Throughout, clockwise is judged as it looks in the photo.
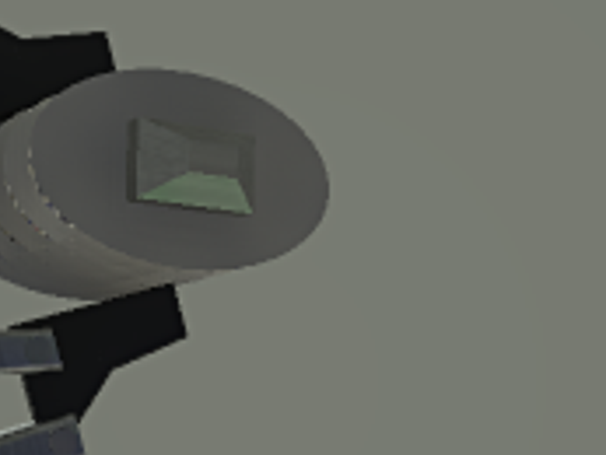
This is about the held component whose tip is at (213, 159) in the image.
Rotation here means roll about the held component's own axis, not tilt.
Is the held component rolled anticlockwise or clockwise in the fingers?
clockwise
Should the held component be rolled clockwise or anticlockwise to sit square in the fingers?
anticlockwise
